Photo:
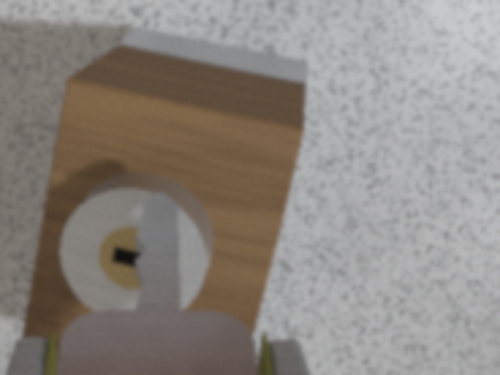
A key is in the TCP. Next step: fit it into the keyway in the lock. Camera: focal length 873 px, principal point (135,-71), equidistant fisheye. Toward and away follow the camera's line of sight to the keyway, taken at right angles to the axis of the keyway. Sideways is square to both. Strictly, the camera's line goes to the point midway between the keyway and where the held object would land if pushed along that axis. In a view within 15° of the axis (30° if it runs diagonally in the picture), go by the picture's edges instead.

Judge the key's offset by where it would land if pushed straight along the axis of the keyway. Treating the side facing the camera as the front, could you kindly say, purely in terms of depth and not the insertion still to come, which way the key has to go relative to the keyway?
Toward the back
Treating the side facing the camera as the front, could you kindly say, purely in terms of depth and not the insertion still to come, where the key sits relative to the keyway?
In front of it
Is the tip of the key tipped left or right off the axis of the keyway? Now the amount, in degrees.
17° left
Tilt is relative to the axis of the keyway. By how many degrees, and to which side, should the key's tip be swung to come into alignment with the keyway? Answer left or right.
17 degrees, right
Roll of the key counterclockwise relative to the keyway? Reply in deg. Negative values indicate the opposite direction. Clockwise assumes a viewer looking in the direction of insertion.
8
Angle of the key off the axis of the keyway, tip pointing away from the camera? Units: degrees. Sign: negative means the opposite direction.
-13
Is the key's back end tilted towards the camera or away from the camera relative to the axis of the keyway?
away
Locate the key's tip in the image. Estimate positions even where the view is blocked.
(157,199)
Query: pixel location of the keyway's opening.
(132,258)
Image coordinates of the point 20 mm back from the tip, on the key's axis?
(157,275)
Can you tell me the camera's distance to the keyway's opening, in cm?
16.6 cm
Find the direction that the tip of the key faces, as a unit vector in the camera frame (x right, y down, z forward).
[0.02, -0.33, 0.94]
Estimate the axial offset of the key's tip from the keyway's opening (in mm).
7
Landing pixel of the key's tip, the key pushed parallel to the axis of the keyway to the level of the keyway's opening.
(163,187)
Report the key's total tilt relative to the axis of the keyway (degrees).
21
